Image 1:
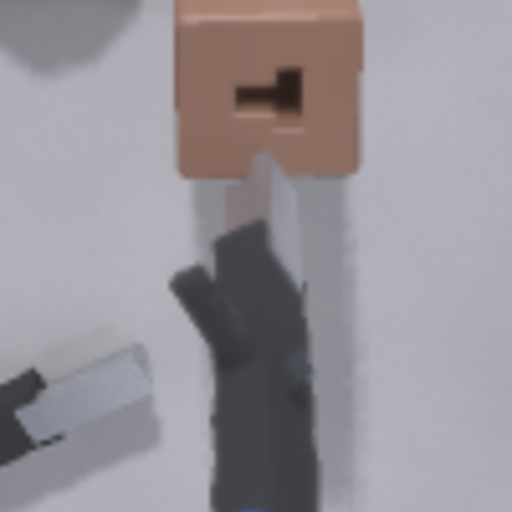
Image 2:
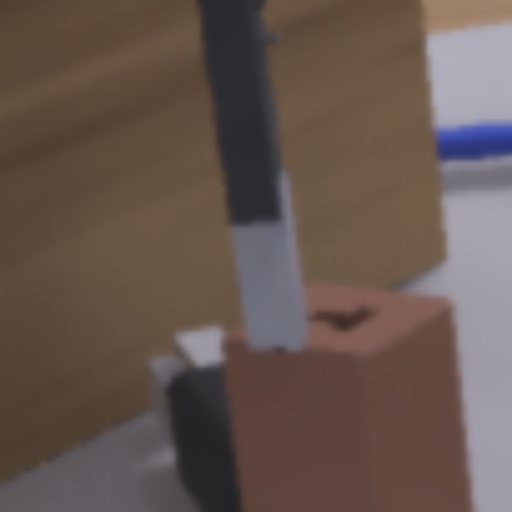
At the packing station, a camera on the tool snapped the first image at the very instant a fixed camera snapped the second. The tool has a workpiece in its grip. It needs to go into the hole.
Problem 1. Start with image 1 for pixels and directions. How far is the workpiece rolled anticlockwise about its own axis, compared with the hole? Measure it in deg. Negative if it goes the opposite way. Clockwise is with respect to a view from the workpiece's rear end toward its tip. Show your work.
Across its tip, its midline runs from (231, 194) to (282, 170)
Matched to the hole, that would run from (227, 182) to (285, 181)
So it's rolled about 28° anticlockwise
Answer: 28
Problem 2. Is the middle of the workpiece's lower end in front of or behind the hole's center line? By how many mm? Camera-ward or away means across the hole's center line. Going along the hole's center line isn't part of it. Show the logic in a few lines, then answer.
Image 1: tip at (256, 182), hole at (268, 99)
Image 2: tip at (278, 343), hole at (337, 317)
Let g be the gap along the axis, d the offset away from image 1's camera, and s the offset to the right in image 1
s ≈ -1.7 mm
In image 1 it looks 7.1 mm out along the axis: 0.49 g + 0.87 d + 0.01 s = 7.1
In image 2 it looks -1.7 mm out along the axis: 0.95 g - 0.28 d - 0.16 s = -1.7
Solving: g = 0.3 mm, d = 8.0 mm
Answer: Behind, 8.0 mm
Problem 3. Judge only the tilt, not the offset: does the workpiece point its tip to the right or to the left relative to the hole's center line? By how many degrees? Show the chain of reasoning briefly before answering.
Tip at (256, 182)
30 mm back along its center line: (264, 405)
If it were straight, that would be at (274, 406)
The difference has a component of 10.4 px to the left
At about 13.89 px/mm, that's 10.4 / 13.89 = 0.7 mm
Its rear end leans asin(0.7 / 30) = 1° that way, so its tip points to the right
Answer: Right, 1°
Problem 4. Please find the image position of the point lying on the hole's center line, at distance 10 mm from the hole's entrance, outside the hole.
(274, 160)
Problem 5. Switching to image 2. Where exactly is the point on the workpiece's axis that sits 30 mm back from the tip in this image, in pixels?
(229, 11)
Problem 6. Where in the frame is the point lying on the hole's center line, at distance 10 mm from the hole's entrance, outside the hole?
(324, 211)
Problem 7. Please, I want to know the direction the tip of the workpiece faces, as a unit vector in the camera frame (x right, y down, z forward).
[0.12, 0.89, 0.45]
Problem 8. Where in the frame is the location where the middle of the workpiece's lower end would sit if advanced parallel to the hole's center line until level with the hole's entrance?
(278, 346)
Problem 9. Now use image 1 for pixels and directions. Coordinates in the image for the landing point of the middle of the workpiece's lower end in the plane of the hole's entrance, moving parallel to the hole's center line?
(256, 180)
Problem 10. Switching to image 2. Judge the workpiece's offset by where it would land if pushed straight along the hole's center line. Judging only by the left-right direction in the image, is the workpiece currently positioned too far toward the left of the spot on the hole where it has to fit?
Yes
